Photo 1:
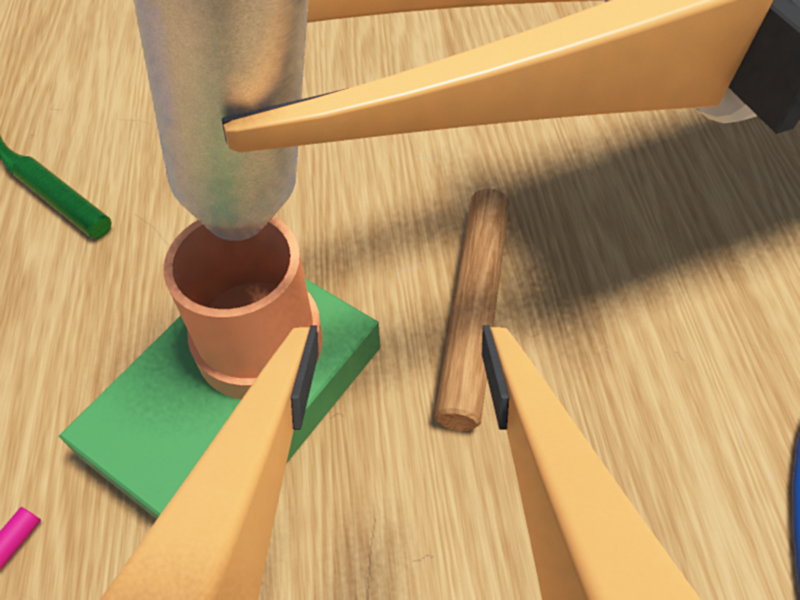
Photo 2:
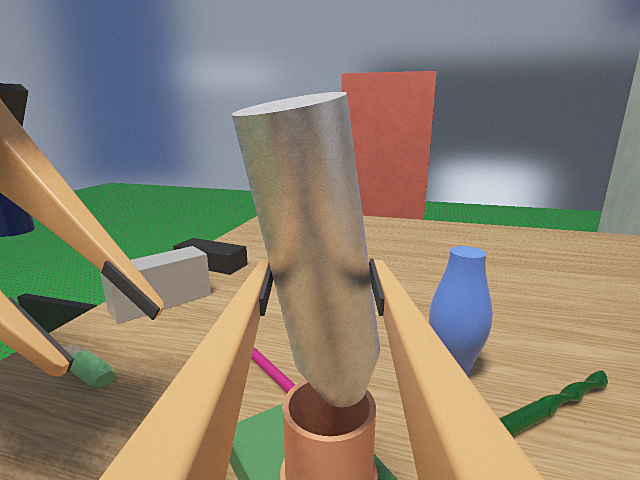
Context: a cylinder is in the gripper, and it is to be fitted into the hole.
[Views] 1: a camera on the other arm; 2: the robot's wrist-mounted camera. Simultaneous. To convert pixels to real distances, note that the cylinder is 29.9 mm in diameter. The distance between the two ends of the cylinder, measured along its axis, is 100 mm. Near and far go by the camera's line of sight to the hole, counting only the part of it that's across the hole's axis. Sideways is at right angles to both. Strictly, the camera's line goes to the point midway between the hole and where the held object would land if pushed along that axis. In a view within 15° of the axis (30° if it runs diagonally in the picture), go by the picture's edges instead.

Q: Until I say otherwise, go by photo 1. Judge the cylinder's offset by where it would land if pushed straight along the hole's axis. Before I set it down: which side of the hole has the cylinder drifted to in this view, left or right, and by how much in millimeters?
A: Right, 4.4 millimeters
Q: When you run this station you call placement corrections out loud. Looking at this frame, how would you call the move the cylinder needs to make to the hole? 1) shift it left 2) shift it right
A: 1
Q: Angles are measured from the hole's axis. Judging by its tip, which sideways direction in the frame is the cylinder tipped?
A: Left
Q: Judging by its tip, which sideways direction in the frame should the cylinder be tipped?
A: Right
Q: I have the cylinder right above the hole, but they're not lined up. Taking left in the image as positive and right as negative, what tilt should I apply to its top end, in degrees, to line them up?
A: 7°
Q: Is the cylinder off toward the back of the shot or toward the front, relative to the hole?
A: Toward the back
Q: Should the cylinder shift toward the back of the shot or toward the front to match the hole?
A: Toward the front
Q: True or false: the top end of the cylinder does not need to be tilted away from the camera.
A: False
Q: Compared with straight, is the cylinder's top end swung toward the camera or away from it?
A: The top end is swung toward the camera.
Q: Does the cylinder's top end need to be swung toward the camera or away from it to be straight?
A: The top end needs to be swung away from the camera.
